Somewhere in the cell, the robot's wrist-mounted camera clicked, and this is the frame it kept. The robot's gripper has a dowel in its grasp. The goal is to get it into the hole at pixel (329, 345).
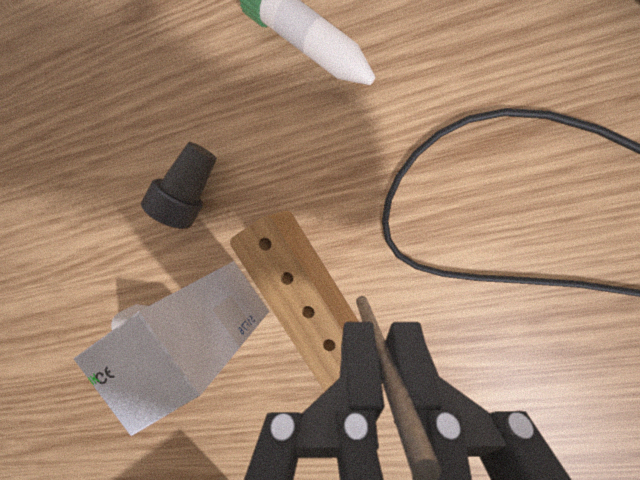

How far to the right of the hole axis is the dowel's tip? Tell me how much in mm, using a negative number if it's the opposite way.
+10

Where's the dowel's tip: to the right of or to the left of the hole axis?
Right

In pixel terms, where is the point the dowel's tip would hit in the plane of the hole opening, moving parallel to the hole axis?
(362, 295)

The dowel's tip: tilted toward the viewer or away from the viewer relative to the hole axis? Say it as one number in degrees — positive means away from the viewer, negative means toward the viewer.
+2

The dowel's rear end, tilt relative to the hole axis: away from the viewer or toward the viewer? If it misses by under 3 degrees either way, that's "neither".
neither

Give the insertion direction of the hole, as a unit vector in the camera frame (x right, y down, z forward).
[0.16, -0.17, 0.97]

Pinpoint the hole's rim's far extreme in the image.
(328, 351)

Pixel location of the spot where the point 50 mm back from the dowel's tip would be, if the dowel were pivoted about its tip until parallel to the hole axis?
(355, 380)

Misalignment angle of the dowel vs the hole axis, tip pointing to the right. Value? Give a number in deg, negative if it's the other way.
-10

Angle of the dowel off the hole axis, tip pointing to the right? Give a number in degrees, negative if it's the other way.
-10

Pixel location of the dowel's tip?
(361, 301)

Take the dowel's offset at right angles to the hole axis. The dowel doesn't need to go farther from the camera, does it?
Yes, it does.

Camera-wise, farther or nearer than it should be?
Nearer

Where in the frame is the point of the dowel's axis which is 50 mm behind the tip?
(392, 382)

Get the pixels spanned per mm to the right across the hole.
2.3

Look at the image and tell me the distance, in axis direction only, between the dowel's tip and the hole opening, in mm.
6 mm

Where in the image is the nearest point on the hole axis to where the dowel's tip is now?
(327, 352)

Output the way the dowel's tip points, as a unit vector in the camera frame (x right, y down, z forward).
[-0.01, -0.17, 0.98]

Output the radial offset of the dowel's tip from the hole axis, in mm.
27 mm
